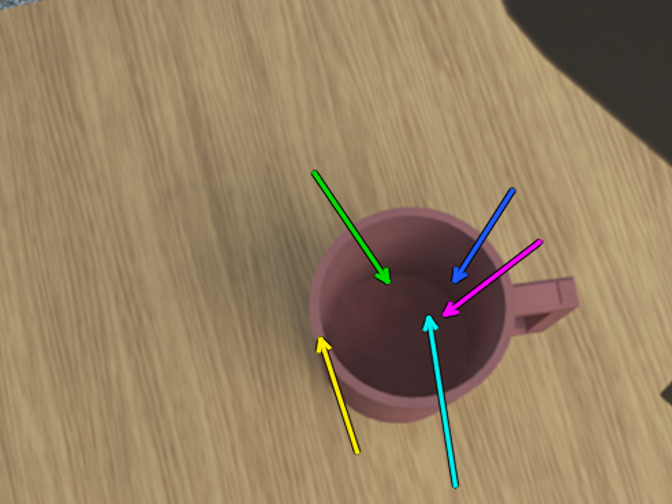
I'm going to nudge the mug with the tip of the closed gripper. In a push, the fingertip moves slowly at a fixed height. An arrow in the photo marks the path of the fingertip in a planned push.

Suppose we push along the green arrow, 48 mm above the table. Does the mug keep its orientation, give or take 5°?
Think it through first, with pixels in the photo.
The push goes from (314, 172) to (387, 281).
In the photo, it goes mostly down.
The center of mass is at (416, 328). Projected to the push's height, it's at (418, 324).
The push's line passes through the center of mass.
Pushing down, through the center of mass, slides it with almost no turn.
Answer: Yes
